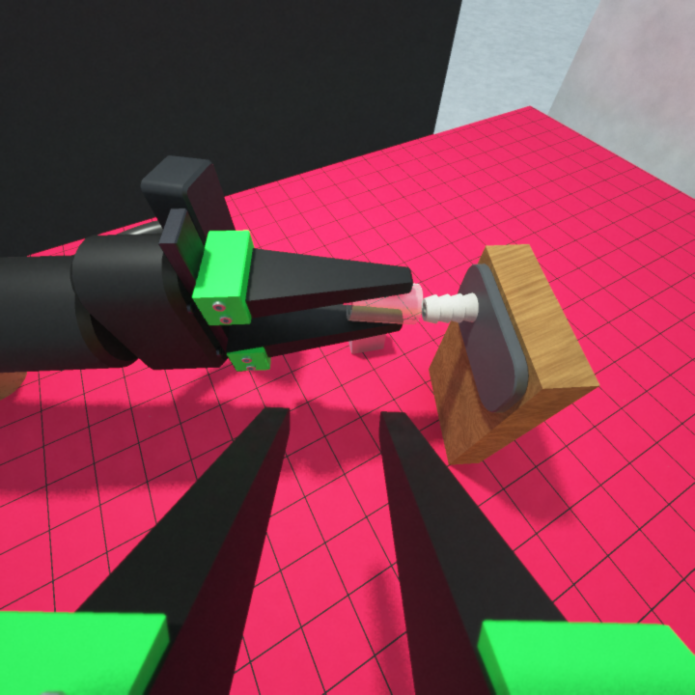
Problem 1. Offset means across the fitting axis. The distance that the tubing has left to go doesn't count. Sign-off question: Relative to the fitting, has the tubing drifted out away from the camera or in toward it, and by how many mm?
In toward the camera, 5 mm
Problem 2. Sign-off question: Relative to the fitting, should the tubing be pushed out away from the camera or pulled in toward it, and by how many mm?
Out away from the camera, 5 mm
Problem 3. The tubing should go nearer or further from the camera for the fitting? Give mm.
Further, 5 mm.
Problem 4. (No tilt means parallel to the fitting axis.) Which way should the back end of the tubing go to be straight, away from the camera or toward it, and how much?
Away from the camera, 6 degrees.
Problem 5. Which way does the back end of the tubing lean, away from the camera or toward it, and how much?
Toward the camera, 6 degrees.
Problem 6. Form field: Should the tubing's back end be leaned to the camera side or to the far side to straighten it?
The back end should be leaned 6° to the far side.
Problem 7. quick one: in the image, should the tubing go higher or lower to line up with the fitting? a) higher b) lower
b
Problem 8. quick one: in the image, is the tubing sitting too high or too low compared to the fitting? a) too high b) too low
a
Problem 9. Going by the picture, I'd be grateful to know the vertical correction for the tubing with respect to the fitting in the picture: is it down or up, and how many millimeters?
Down, 3 mm
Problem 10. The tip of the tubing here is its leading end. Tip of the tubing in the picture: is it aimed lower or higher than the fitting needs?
lower
